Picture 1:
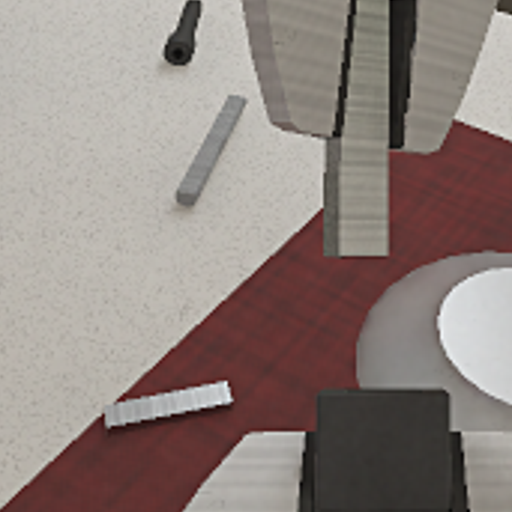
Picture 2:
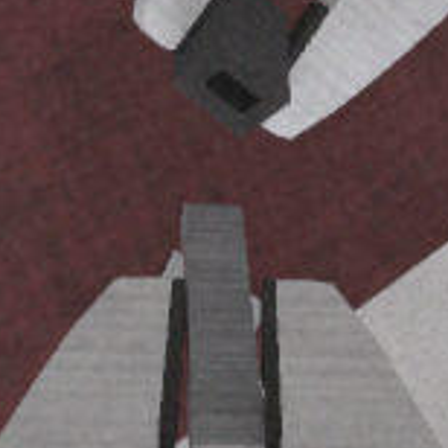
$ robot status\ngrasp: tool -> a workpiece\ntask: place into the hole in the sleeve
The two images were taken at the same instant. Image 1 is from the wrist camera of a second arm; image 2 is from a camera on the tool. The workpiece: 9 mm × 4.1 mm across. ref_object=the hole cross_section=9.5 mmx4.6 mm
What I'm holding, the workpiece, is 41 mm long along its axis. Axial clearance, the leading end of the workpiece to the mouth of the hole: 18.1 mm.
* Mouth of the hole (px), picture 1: x=383, y=389
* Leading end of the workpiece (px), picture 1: x=355, y=257
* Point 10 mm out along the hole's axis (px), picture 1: x=383, y=312
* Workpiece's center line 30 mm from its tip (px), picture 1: x=357, y=57
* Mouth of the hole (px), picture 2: x=232, y=93
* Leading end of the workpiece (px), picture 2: x=211, y=213
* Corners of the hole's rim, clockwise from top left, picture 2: x=202, y=85, x=222, y=70, x=261, y=102, x=241, y=116
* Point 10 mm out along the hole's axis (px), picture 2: x=231, y=135
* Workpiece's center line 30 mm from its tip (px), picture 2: x=222, y=378
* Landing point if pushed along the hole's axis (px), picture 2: x=214, y=132
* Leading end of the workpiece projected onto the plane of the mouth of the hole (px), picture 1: x=354, y=387
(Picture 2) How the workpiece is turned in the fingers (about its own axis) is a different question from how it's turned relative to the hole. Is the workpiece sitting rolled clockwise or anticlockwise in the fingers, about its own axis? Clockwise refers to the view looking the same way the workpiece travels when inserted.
Clockwise
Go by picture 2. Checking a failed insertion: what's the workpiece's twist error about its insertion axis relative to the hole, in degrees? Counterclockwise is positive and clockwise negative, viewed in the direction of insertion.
39°
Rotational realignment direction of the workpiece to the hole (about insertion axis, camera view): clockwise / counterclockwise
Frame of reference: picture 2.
clockwise
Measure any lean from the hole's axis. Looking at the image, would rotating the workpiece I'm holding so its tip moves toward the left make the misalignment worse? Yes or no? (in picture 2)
Yes
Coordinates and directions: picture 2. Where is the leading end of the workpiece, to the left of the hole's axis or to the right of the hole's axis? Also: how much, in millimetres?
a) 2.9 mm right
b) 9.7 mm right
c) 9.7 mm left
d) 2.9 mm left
d
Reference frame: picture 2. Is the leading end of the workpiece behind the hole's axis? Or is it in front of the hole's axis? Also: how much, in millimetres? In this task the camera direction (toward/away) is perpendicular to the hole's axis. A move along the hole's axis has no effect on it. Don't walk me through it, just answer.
Behind, 8.8 mm
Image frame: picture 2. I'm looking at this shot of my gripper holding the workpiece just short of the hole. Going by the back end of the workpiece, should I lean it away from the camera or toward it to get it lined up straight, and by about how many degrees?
Away from the camera, 5°
